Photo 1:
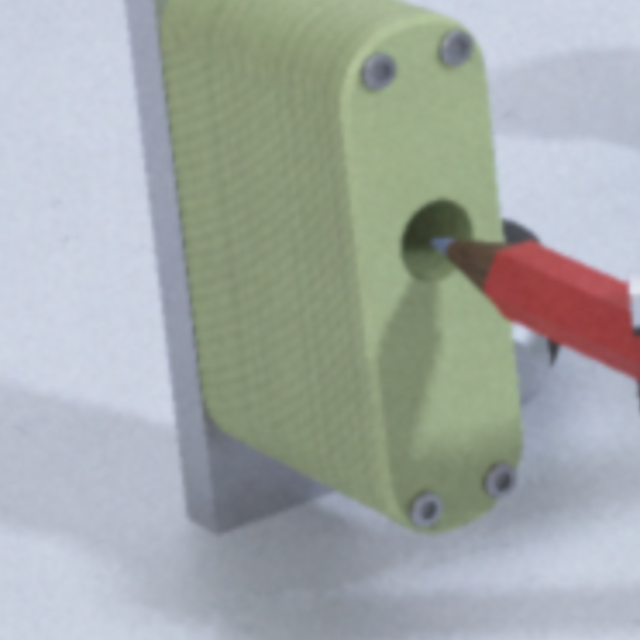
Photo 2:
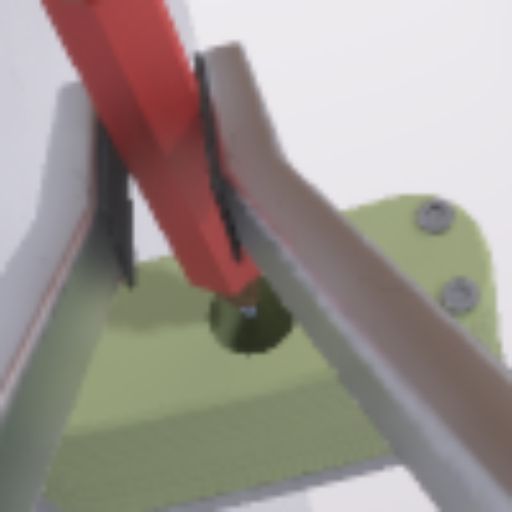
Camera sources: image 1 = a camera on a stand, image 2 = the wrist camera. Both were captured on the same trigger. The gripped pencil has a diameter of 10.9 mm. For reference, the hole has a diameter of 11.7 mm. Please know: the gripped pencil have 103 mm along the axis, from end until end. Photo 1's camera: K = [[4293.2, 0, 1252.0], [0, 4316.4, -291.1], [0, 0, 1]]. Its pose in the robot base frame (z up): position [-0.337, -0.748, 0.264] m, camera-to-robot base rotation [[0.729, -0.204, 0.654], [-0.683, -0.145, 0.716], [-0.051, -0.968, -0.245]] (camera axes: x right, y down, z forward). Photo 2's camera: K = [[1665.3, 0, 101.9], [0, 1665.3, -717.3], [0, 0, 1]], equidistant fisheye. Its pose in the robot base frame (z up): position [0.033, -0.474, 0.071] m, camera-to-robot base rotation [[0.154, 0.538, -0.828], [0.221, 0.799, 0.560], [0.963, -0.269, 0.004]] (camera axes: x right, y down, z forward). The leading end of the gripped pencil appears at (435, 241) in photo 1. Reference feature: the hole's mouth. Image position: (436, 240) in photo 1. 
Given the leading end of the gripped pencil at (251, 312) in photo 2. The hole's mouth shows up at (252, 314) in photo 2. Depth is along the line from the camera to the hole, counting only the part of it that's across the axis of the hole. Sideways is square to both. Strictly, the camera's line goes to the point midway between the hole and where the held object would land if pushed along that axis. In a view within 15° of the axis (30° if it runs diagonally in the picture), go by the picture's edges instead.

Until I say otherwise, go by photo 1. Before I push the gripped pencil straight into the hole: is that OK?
Yes. It's lined up and straight, so guide it straight in.
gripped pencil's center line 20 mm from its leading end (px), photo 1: (514, 277)
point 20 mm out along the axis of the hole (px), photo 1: (518, 275)
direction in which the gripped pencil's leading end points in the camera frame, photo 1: [-0.67, -0.15, 0.73]
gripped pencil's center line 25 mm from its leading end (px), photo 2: (218, 244)
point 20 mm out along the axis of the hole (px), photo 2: (227, 264)
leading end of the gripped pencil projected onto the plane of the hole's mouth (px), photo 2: (251, 312)
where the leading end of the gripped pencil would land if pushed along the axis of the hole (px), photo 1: (435, 241)
